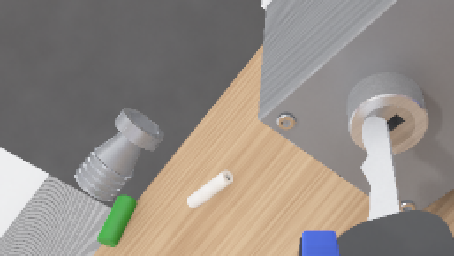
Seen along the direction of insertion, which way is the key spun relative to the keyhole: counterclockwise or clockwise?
It's spun clockwise.
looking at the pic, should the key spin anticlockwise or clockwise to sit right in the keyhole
anticlockwise
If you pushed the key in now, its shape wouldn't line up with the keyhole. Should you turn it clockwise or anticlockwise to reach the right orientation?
Turn it anticlockwise.
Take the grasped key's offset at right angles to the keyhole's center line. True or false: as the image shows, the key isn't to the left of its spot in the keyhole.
False
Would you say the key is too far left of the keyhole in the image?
Yes
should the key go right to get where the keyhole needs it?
yes
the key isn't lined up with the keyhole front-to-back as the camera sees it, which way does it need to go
back, away from the camera
